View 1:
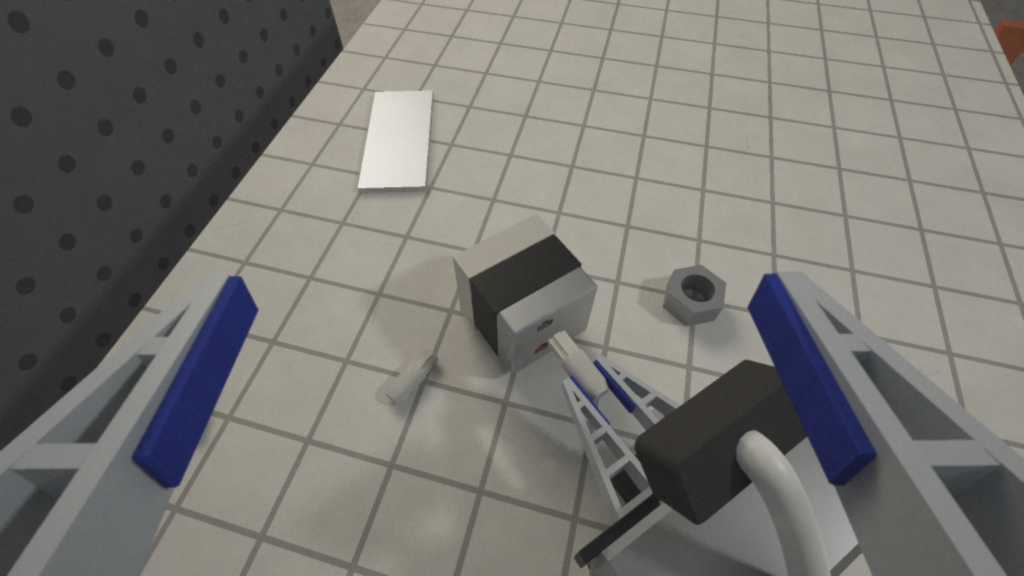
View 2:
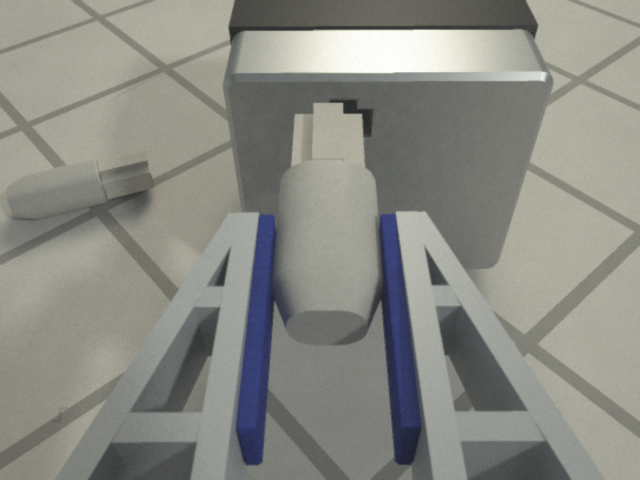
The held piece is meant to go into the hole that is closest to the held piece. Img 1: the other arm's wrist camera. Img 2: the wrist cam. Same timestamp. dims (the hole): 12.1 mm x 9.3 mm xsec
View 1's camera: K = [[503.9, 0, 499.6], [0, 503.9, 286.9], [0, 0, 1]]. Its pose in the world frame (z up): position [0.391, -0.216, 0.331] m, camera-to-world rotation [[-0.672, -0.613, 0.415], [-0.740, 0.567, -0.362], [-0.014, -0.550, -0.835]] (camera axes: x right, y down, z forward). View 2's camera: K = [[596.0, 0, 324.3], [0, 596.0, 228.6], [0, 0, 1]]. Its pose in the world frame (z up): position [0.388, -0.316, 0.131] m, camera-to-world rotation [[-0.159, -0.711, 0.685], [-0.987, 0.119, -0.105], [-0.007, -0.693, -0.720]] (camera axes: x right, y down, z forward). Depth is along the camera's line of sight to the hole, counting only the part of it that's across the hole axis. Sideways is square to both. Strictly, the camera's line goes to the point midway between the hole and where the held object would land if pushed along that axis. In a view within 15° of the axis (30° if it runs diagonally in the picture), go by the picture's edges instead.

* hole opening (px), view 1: (544, 325)
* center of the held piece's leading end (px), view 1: (555, 337)
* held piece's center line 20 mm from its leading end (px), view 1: (576, 364)
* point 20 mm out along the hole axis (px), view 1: (564, 349)
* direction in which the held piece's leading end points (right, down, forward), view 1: [-0.54, -0.71, 0.46]
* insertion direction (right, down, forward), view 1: [-0.54, -0.70, 0.47]
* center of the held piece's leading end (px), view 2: (328, 128)
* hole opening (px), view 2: (342, 123)
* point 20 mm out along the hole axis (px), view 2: (344, 189)
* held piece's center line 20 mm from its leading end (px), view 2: (327, 207)
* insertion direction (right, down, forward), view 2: [0.00, -0.72, 0.69]
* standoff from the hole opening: 14.1 mm
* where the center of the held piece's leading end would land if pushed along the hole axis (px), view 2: (328, 84)
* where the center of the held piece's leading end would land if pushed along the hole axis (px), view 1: (541, 320)
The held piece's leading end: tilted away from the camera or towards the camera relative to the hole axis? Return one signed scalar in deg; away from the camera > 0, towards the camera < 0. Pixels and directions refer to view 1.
-1
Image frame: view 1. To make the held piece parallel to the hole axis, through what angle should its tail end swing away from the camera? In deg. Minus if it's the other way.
-1
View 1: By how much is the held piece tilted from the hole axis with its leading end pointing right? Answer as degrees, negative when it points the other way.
1
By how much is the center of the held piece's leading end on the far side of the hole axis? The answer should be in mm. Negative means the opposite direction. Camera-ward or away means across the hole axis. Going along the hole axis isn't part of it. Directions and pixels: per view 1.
-9.7
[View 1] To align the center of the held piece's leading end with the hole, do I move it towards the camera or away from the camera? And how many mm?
9.7 mm away
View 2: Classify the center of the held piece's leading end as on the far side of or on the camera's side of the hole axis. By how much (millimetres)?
9.3 mm to the camera's side
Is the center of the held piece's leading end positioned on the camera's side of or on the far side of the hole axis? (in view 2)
camera's side
